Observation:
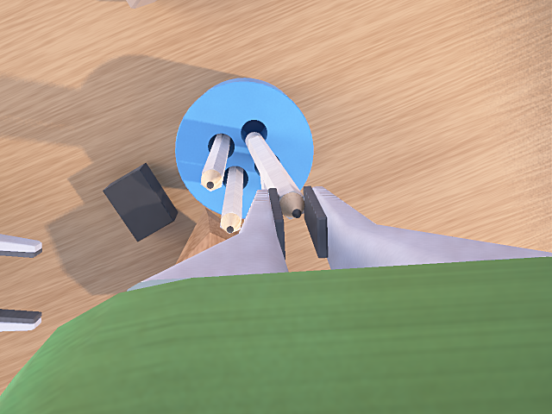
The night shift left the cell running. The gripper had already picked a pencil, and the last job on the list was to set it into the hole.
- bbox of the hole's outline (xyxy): [240, 119, 267, 146]
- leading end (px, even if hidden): [254, 140]
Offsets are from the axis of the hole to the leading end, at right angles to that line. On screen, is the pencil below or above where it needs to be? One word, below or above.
below
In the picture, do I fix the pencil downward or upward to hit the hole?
Fix it upward in the picture.
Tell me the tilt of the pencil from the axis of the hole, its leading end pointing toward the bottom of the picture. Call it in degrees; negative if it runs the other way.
-1
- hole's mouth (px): [254, 133]
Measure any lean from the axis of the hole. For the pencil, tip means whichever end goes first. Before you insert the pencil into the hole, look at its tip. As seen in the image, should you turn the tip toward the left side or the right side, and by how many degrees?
The right side, 5 degrees
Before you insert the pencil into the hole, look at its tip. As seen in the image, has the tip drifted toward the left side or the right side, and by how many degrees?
The left side, 5 degrees
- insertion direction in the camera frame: [-0.04, -0.27, 0.96]
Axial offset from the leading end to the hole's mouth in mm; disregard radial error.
Unclear when looking along the axis: roughly 0 to 22 mm. A look from the side would settle it.
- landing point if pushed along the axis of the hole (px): [254, 140]
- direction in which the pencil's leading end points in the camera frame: [-0.12, -0.28, 0.95]
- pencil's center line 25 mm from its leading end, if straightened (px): [254, 148]
